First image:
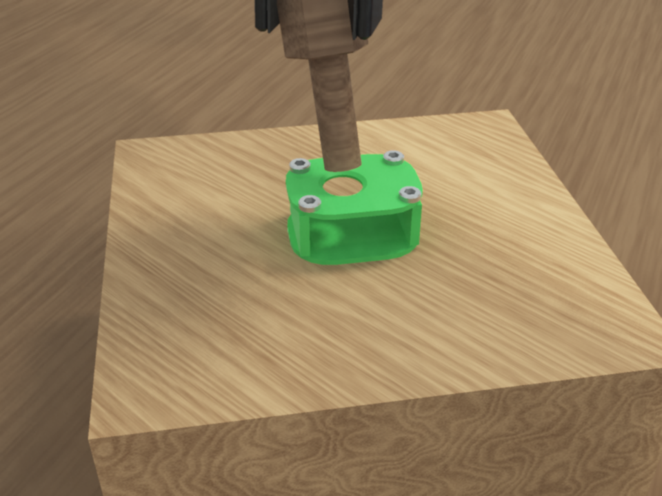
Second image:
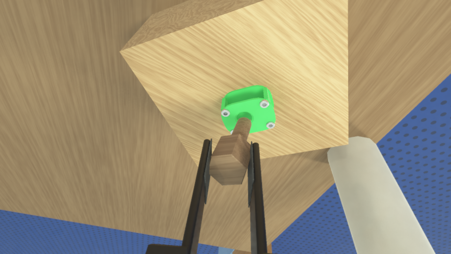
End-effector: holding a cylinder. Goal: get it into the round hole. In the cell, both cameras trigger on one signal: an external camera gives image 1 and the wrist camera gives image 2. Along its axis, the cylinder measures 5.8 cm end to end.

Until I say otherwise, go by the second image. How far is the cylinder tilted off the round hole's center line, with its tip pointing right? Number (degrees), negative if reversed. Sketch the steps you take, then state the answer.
Tip at (244, 123)
50 mm back along its center line: (229, 162)
If it were straight, that would be at (243, 177)
The difference has a component of 13.9 px left
At about 1.64 px/mm, that's 13.9 / 1.64 = 8.5 mm
Its back end leans asin(8.5 / 50) = 10° that way, so its tip points right
=> 10
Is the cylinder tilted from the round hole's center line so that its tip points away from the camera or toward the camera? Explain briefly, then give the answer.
Tip at (244, 123)
50 mm back along its center line: (229, 162)
If it were straight, that would be at (243, 177)
The difference has a component of 11.8 px toward the camera
At about 0.99 px/mm, that's 11.8 / 0.99 = 11.9 mm
Its back end leans asin(11.9 / 50) = 14° that way, so its tip points away from the camera
=> Away
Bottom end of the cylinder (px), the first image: (343, 166)
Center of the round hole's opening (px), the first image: (342, 182)
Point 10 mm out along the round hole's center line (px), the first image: (343, 154)
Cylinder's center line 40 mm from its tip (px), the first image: (324, 33)
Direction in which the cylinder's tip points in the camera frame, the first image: [0.14, 0.92, 0.36]
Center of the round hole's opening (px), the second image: (244, 118)
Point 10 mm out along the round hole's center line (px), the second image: (244, 127)
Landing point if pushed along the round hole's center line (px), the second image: (244, 118)
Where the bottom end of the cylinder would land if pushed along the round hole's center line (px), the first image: (342, 182)
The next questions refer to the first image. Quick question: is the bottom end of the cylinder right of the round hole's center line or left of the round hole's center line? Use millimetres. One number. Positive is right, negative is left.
0.0
